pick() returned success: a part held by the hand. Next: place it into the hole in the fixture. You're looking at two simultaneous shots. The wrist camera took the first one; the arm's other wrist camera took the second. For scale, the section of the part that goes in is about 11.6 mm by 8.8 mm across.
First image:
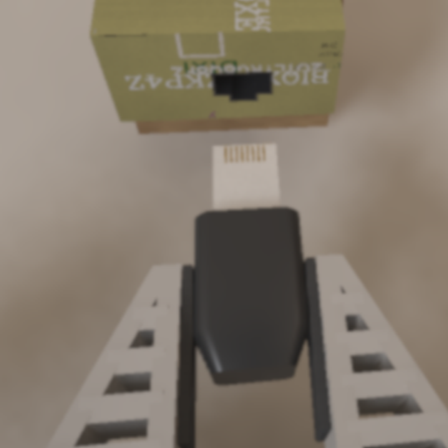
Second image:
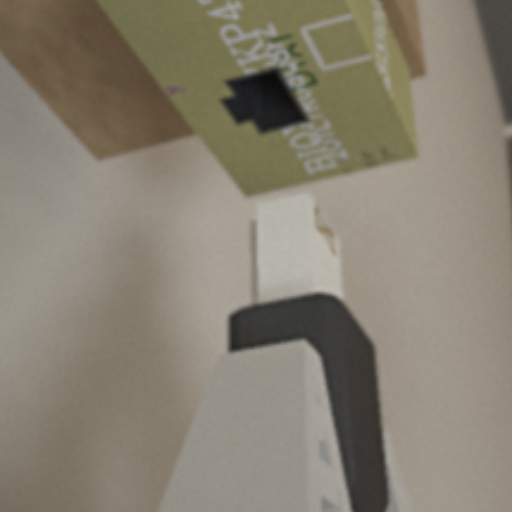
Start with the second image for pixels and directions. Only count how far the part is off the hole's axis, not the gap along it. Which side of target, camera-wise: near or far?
Near.
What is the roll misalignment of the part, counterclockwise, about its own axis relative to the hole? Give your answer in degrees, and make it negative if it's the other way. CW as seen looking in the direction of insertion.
-1
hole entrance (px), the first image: [242, 83]
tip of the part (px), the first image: [244, 153]
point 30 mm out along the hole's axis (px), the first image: [246, 210]
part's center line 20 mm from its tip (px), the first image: [248, 250]
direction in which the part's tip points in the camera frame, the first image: [-0.11, -0.83, 0.54]
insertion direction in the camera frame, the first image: [-0.10, -0.84, 0.54]
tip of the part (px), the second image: [298, 219]
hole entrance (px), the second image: [268, 101]
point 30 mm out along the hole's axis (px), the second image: [270, 297]
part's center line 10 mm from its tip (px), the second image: [302, 291]
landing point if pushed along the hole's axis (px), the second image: [295, 94]
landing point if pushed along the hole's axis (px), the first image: [242, 71]
